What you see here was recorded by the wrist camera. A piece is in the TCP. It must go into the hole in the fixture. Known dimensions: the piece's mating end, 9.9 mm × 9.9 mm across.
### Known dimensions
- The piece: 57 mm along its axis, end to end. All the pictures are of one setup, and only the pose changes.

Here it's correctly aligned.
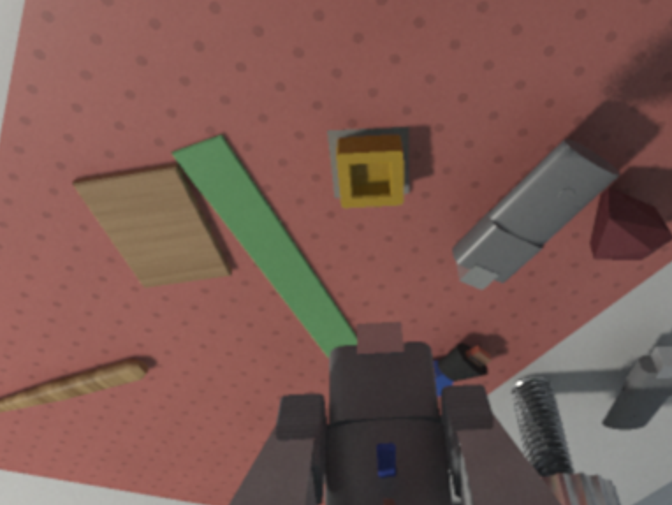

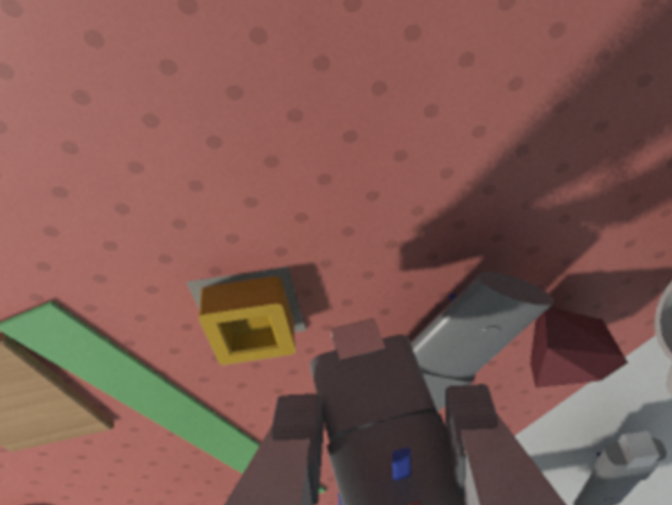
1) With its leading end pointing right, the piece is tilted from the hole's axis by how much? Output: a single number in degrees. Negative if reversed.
-9
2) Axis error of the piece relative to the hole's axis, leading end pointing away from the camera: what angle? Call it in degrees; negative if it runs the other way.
-2
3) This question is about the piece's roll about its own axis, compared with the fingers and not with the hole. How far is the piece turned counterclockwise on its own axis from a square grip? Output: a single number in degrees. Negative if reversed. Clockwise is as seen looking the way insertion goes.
0
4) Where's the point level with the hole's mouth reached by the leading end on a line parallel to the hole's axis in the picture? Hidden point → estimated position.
(350, 309)
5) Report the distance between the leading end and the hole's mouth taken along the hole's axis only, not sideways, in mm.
7.8

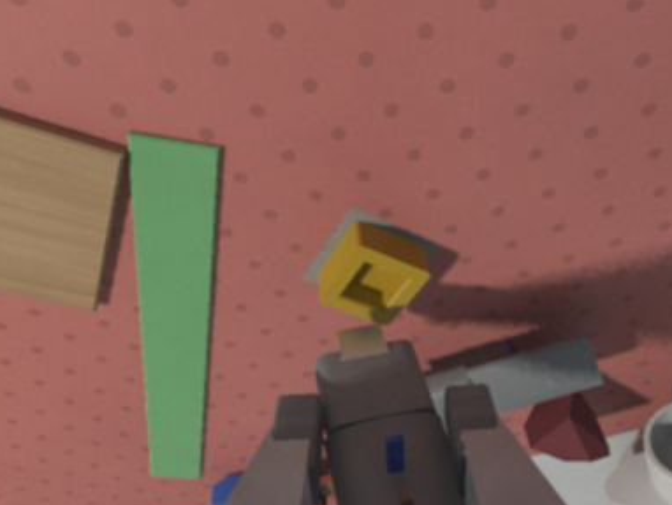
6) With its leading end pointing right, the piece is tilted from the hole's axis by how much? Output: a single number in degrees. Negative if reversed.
-7
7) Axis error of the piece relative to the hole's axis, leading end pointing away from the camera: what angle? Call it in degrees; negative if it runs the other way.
2
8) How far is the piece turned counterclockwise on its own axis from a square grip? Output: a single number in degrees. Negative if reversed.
0
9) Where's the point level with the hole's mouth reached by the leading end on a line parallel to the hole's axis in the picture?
(356, 316)
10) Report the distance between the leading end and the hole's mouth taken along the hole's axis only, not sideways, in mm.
7.8

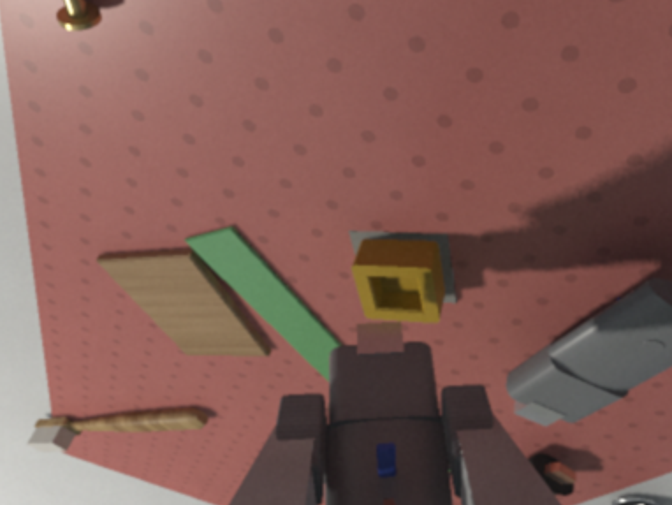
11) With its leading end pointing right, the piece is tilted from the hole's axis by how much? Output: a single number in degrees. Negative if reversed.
-15
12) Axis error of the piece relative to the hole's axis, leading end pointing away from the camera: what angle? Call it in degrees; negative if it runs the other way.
6
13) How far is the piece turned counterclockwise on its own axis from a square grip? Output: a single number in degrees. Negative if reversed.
0
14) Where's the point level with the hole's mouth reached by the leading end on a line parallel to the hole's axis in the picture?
(391, 297)
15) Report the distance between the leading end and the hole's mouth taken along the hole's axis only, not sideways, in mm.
12.0

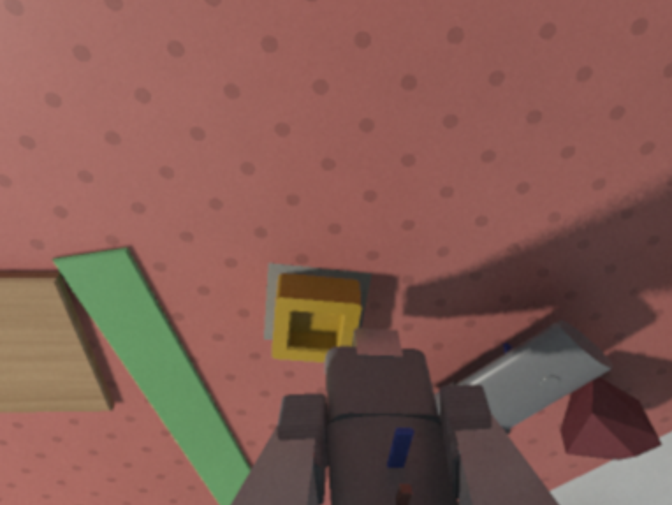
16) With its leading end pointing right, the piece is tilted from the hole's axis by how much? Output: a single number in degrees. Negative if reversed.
-3
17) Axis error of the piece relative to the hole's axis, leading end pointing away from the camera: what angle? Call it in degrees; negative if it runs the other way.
1
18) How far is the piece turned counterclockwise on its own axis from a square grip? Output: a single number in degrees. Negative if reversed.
-11
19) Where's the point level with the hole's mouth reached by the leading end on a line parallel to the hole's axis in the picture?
(372, 335)
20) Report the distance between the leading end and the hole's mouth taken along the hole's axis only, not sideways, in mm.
2.9

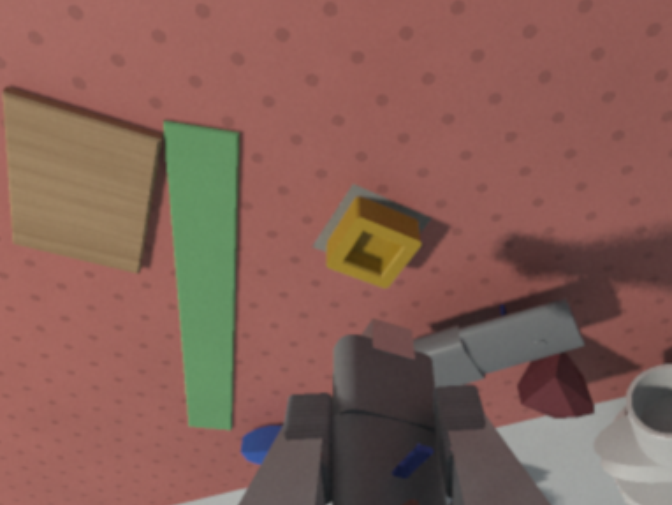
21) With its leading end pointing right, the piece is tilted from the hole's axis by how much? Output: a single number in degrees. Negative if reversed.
0
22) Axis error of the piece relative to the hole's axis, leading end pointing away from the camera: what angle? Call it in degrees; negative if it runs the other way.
0
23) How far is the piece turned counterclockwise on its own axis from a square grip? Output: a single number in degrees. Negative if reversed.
-28
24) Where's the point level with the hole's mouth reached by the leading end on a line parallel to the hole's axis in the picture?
(377, 250)
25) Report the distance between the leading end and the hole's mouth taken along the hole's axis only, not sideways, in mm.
29.6

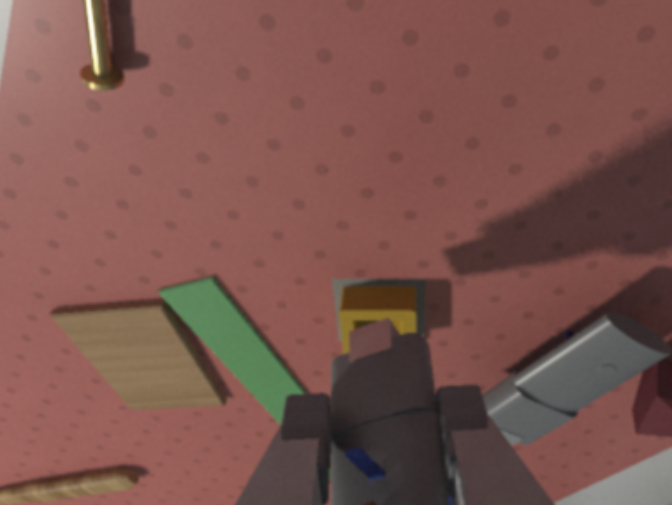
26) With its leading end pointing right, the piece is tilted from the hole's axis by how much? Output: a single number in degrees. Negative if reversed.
-5
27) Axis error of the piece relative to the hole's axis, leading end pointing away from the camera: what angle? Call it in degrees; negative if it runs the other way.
-2
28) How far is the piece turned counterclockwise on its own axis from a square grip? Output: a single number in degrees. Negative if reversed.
24
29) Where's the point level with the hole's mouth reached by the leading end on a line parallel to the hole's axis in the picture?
(381, 299)
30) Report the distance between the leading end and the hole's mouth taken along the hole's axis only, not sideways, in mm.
12.0

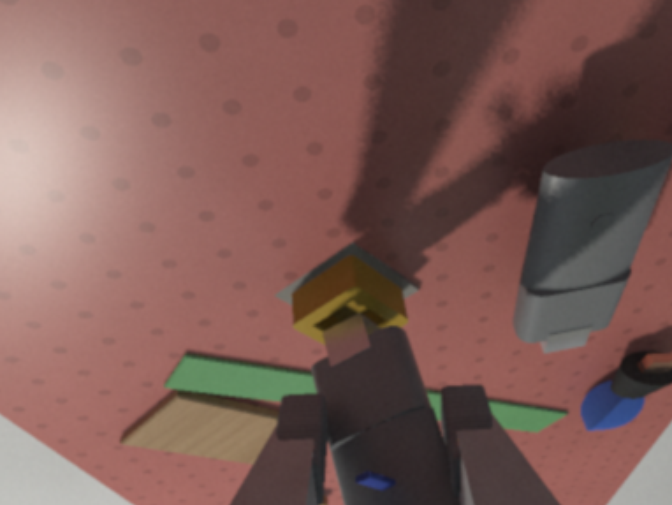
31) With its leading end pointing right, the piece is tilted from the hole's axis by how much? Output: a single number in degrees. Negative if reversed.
-8
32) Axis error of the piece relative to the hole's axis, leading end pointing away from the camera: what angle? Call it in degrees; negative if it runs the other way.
-5
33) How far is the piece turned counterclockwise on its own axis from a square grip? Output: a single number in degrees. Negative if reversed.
27
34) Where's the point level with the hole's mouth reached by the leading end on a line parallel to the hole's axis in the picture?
(351, 325)
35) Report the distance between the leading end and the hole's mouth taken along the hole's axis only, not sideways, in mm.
1.2
